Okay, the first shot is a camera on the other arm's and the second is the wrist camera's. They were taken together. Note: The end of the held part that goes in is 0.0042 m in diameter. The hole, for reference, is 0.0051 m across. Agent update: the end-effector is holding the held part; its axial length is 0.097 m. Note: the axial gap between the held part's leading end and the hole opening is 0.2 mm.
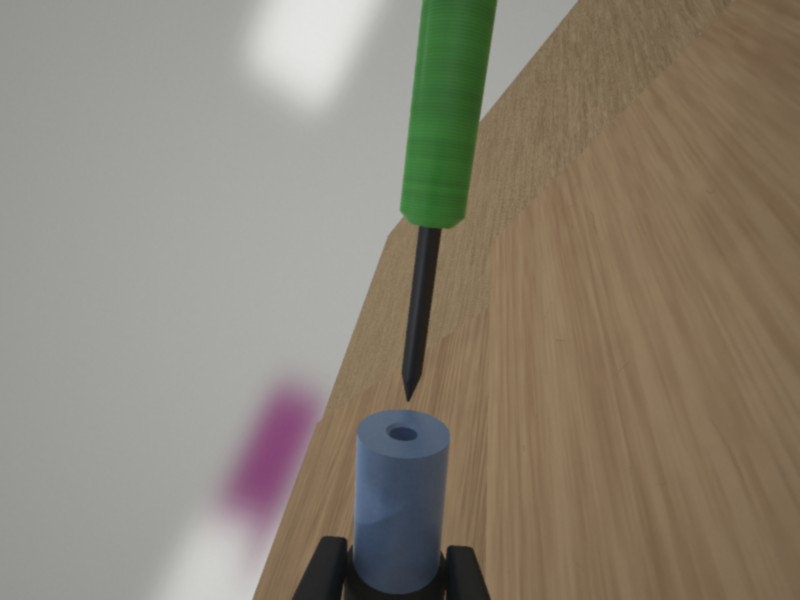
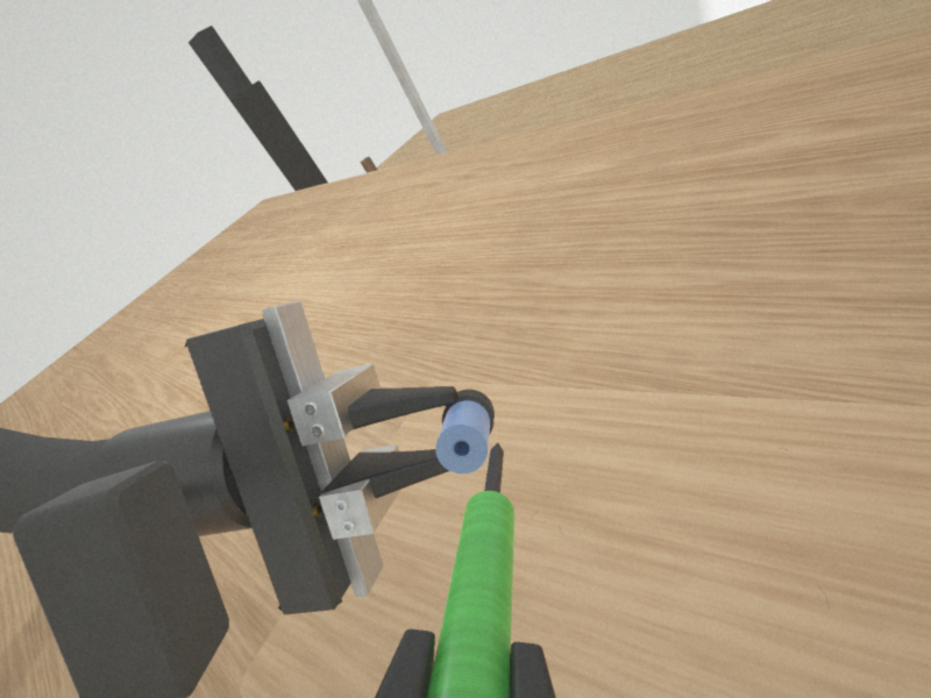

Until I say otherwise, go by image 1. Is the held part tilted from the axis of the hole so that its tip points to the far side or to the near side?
far side
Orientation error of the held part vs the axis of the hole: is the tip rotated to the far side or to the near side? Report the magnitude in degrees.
3° to the far side
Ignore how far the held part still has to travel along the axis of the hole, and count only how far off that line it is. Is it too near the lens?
No
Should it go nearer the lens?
Yes
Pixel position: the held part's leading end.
[408, 401]
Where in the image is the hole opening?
[403, 431]
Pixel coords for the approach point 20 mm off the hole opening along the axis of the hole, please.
[409, 323]
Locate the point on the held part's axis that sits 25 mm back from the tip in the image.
[423, 284]
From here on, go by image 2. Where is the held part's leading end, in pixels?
[497, 443]
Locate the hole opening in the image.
[461, 449]
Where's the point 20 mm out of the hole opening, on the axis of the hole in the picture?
[455, 477]
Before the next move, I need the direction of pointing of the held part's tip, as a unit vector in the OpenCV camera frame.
[0.11, -0.25, 0.96]
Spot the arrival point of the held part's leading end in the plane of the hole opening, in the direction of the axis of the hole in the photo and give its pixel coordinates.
[497, 443]
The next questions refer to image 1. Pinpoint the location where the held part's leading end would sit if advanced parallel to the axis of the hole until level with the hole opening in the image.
[408, 401]
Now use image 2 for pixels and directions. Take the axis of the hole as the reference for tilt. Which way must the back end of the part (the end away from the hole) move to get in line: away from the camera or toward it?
Toward it
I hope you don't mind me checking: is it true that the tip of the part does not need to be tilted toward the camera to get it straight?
Yes
